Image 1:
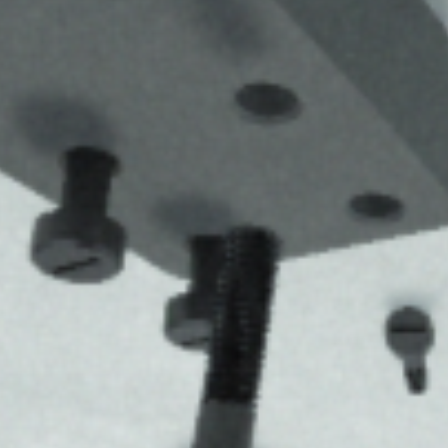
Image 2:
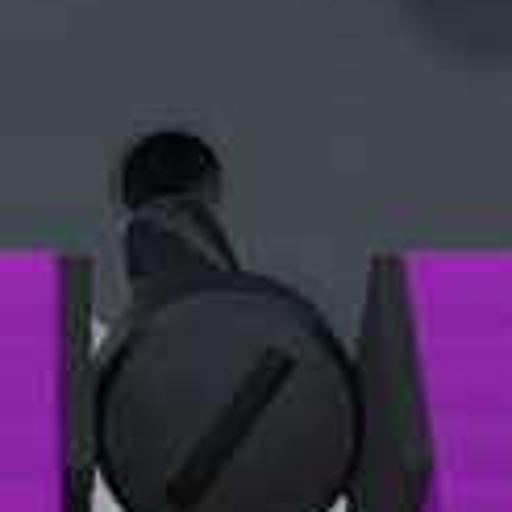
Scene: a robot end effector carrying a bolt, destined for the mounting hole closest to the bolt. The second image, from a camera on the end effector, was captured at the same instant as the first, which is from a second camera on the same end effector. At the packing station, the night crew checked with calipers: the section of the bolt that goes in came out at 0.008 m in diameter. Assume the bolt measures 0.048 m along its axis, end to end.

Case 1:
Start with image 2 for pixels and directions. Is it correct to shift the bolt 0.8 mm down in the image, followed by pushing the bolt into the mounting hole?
No. Tilt the bolt's tail end 3° left and 4° down in the image, pivoting on its leading end. Then make that move, and guide it straight in.
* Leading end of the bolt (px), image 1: [254, 236]
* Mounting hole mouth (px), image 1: [265, 104]
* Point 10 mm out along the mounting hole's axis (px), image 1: [262, 162]
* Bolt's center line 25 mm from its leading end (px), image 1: [227, 411]
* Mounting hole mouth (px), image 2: [171, 185]
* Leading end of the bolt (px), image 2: [174, 244]
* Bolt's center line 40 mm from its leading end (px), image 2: [217, 388]
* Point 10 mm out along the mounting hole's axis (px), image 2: [172, 215]
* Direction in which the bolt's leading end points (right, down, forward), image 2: [0.00, -0.22, 0.98]
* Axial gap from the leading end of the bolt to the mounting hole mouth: 21.7 mm
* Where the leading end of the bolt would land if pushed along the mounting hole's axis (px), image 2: [172, 175]
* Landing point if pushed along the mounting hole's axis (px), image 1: [263, 107]

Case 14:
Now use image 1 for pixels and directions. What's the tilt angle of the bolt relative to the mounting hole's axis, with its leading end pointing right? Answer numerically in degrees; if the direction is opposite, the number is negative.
4

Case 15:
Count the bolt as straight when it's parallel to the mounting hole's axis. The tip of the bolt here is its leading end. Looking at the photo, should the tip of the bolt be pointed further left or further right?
It should be pointed further left.
